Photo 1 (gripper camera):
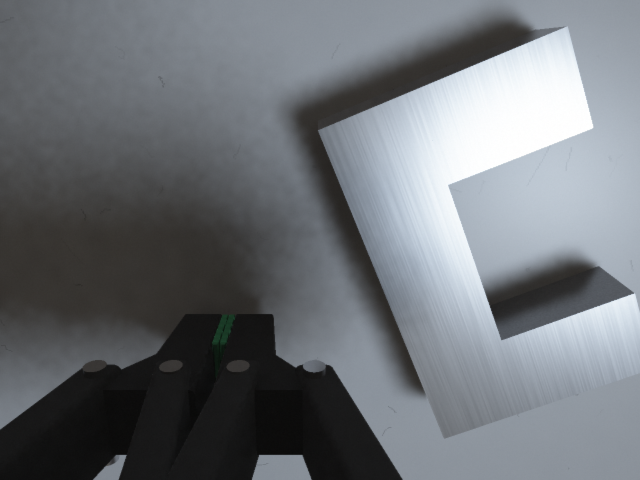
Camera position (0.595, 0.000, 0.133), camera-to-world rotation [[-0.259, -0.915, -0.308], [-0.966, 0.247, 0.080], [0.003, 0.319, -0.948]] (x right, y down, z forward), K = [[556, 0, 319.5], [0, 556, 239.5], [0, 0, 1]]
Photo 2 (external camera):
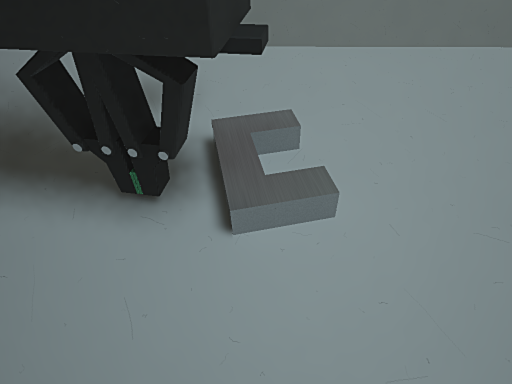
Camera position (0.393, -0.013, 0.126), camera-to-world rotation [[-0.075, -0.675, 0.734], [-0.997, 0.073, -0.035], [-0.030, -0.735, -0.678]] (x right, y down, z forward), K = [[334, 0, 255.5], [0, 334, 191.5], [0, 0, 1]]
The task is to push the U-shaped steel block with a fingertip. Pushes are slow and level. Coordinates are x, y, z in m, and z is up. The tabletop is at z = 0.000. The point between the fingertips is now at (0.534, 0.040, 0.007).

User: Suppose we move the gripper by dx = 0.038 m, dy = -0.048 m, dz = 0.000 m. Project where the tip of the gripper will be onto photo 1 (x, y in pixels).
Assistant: (380, 149)

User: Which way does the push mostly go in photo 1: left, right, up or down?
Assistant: up

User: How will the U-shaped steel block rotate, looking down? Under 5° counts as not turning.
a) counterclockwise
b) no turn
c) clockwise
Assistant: c

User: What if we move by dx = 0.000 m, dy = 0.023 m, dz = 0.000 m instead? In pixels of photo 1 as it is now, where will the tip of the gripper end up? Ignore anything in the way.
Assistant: (146, 361)

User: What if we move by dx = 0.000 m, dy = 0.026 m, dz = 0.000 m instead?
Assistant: (135, 364)

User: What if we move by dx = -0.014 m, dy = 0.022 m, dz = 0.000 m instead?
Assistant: (166, 405)
